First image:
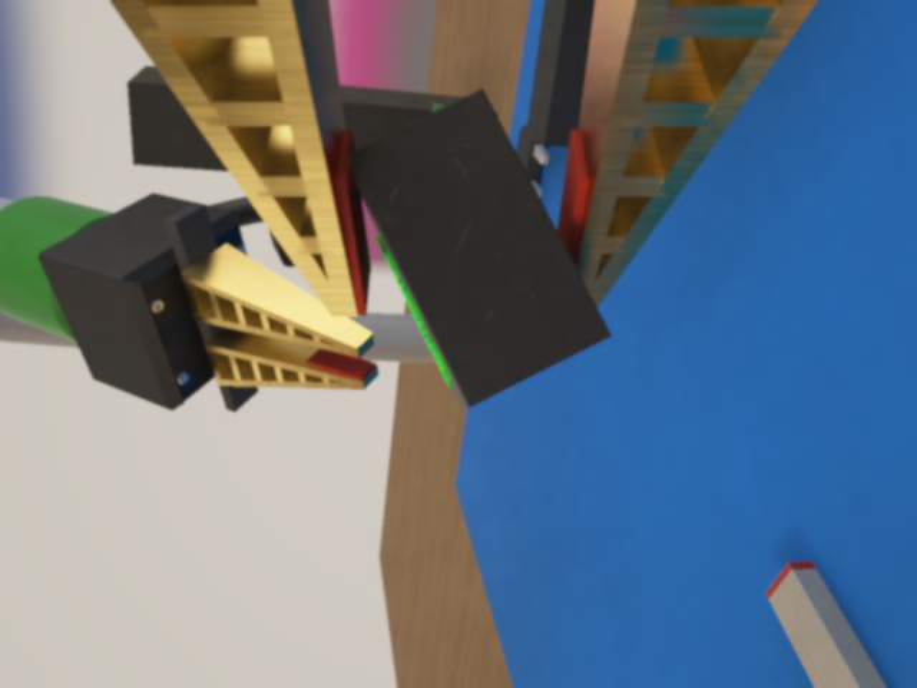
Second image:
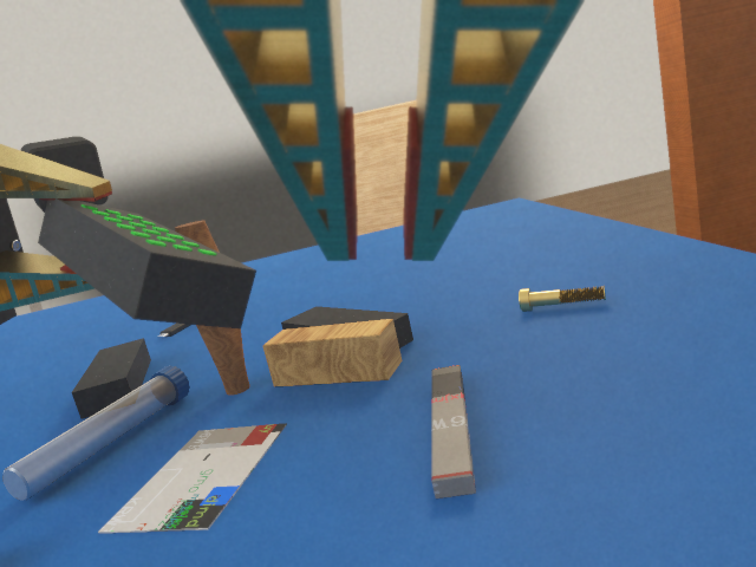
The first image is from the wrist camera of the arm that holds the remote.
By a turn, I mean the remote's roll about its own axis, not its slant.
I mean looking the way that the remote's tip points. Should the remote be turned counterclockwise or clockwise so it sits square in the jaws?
clockwise

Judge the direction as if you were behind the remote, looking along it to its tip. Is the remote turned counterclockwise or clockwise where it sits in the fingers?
counterclockwise

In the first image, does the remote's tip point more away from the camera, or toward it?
away
